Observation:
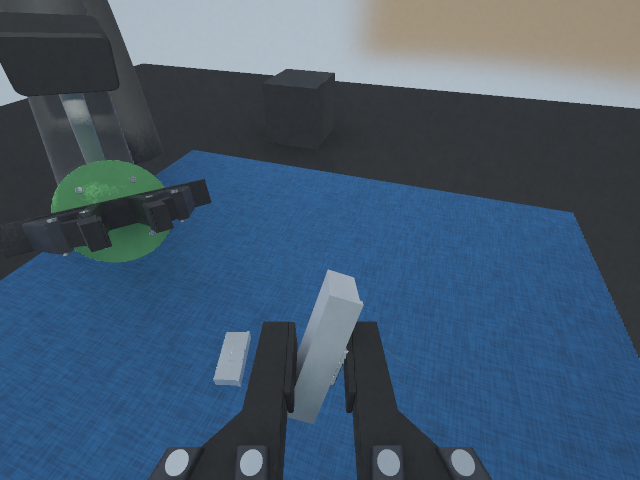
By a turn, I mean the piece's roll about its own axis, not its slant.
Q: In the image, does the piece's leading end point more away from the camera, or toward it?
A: Away
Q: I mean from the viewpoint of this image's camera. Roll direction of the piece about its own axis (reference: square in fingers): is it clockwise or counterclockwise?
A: Clockwise
